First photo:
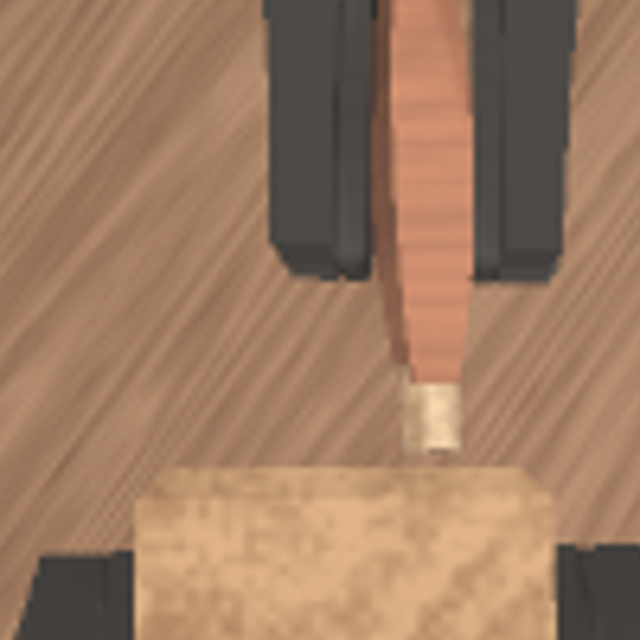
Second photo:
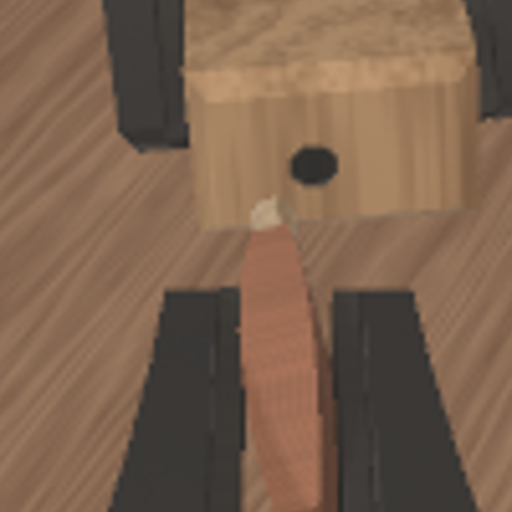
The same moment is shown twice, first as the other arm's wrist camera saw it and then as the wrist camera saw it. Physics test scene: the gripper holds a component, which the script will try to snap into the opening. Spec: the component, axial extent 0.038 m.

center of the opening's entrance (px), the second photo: [313, 166]
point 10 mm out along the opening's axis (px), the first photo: [373, 324]
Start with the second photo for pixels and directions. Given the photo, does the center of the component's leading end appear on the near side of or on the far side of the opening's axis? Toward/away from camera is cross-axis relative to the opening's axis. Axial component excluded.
far side
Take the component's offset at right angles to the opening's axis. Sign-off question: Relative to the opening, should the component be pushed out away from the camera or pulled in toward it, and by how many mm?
In toward the camera, 4 mm
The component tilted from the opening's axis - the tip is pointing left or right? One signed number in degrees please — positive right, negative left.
-1
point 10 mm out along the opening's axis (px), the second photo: [320, 232]
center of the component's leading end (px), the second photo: [273, 214]
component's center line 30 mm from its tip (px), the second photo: [296, 453]
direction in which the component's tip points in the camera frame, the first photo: [0.03, 0.97, -0.23]
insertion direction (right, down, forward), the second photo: [-0.04, -0.43, 0.90]
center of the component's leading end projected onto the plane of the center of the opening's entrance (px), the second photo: [272, 204]
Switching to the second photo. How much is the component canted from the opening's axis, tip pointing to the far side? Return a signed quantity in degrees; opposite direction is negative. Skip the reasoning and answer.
-1
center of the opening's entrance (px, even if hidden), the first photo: [374, 471]
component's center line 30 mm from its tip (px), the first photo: [416, 37]
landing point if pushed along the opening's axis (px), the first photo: [431, 472]
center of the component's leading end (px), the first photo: [431, 451]
